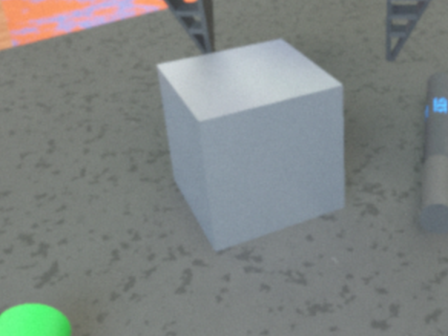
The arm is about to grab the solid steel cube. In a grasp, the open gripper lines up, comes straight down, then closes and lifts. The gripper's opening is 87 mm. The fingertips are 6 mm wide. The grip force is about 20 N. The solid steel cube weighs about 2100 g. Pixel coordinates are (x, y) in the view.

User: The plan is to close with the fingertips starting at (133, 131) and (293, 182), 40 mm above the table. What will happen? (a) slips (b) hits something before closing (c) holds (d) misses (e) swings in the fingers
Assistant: a
